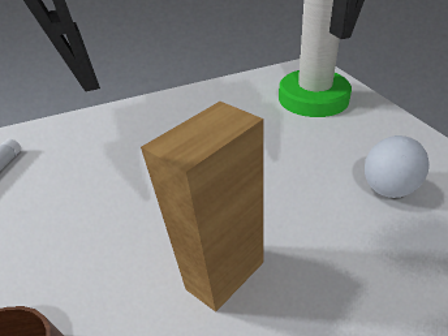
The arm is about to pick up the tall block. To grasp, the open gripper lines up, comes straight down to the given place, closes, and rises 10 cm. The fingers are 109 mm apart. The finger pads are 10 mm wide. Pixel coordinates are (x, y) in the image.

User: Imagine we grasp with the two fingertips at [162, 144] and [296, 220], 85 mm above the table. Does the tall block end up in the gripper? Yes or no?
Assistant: Yes
